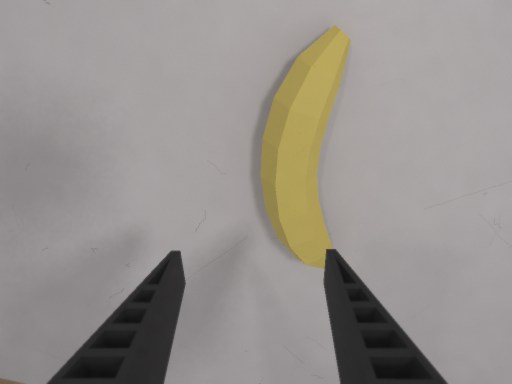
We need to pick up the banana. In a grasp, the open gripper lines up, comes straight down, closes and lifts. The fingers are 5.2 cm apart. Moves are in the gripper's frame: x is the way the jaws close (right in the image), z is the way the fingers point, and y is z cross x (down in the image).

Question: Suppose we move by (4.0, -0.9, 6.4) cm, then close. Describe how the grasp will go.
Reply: A finger hits the banana on the way in.

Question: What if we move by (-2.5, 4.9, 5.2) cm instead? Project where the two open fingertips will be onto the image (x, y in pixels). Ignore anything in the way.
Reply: (169, 273) and (261, 273)

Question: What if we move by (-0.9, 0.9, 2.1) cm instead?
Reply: (175, 250) and (295, 249)

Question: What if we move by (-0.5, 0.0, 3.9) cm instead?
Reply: (188, 211) and (300, 210)

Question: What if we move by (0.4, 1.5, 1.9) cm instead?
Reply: (205, 263) and (325, 262)
